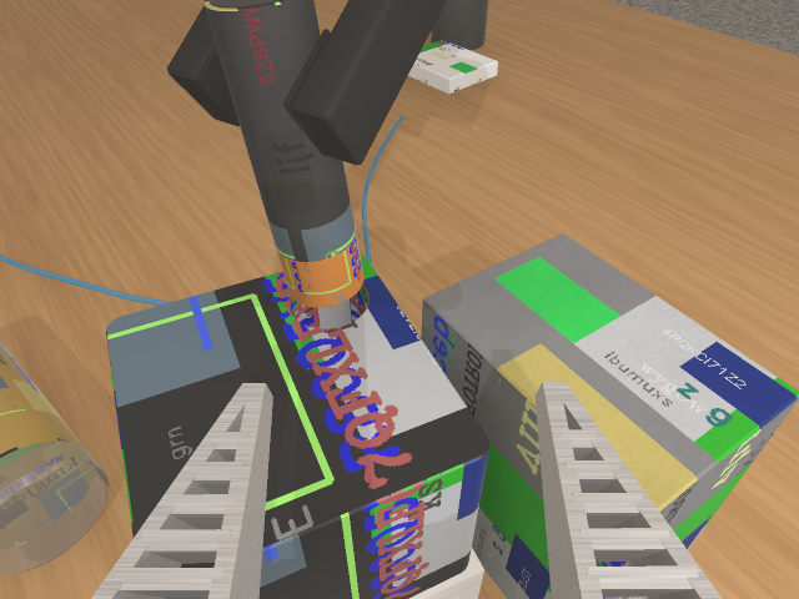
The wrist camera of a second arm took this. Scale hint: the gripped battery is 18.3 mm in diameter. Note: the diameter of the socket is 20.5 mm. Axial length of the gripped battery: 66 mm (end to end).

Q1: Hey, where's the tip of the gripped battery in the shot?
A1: (326, 283)

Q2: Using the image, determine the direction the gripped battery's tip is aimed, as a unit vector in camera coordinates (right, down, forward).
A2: [0.10, 0.74, 0.67]

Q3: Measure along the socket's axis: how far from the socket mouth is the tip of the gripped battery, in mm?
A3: 7.3 mm

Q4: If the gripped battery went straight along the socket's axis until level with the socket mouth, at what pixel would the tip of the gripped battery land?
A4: (329, 305)

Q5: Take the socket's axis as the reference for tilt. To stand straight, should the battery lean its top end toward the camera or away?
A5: toward

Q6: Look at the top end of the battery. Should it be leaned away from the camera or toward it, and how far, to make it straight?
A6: Toward the camera, 1.5 degrees

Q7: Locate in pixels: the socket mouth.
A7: (329, 299)

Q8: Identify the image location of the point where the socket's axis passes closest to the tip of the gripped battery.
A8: (326, 277)

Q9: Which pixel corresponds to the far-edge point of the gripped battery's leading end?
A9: (324, 260)

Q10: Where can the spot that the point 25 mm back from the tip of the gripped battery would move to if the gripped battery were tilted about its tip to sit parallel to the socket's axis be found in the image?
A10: (316, 194)

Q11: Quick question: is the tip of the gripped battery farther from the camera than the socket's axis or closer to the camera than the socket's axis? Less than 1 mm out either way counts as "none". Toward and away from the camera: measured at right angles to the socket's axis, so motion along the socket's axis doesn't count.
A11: closer

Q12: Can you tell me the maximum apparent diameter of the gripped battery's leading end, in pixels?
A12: 76

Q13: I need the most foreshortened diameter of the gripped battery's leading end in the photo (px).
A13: 47

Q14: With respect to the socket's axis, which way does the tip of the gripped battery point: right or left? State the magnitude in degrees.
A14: 5.4° right

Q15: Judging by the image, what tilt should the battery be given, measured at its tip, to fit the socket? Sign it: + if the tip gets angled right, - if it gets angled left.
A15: -5.4°

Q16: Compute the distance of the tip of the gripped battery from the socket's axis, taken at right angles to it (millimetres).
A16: 2.0
